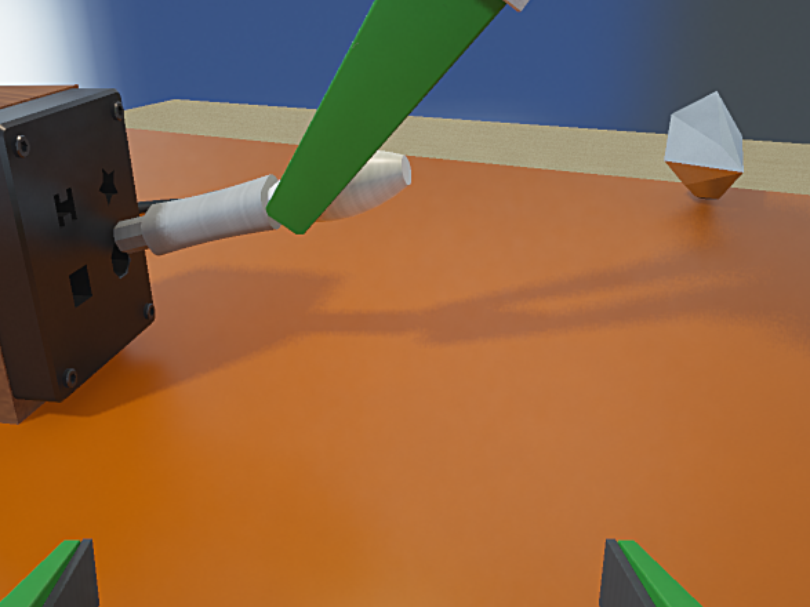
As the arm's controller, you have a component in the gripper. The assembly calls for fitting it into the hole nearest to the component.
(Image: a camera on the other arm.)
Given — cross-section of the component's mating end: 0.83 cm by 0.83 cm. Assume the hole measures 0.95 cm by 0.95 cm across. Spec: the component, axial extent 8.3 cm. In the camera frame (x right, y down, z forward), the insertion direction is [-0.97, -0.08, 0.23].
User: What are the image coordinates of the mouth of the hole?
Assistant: [120, 258]
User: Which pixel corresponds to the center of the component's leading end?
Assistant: [122, 238]
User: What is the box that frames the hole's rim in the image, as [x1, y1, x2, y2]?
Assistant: [112, 240, 129, 276]
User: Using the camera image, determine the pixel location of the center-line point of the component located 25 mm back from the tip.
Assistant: [199, 219]
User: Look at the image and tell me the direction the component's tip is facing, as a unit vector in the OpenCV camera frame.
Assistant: [-0.92, 0.13, 0.38]
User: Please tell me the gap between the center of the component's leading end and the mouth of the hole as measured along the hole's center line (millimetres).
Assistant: 1.2
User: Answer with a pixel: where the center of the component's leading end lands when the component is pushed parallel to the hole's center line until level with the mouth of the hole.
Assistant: [119, 237]
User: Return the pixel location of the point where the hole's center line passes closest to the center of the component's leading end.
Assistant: [124, 258]
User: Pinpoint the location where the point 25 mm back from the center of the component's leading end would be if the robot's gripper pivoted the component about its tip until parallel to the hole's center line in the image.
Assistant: [206, 241]
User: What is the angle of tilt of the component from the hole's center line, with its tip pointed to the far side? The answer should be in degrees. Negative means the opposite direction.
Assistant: 7
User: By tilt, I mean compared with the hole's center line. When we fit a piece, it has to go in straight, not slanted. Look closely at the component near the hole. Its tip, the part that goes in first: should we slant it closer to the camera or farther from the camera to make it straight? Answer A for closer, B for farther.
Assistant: A
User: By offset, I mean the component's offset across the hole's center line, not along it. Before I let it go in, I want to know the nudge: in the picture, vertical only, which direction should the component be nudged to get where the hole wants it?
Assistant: Down
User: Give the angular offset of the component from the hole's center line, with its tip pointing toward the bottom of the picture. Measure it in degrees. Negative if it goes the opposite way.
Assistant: 13
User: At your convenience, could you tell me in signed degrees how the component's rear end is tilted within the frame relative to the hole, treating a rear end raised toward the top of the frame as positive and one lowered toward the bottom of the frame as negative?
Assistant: +13°
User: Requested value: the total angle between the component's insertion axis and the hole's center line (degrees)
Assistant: 15
